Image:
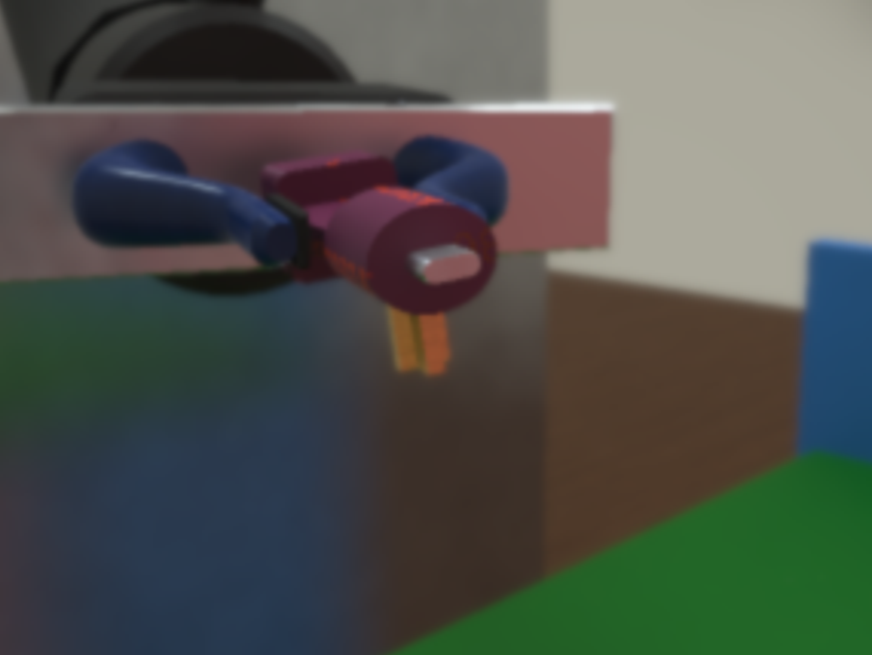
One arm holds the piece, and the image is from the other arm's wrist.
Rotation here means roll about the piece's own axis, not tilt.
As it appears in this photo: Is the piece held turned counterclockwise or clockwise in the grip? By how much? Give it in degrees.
counterclockwise, 8 deg
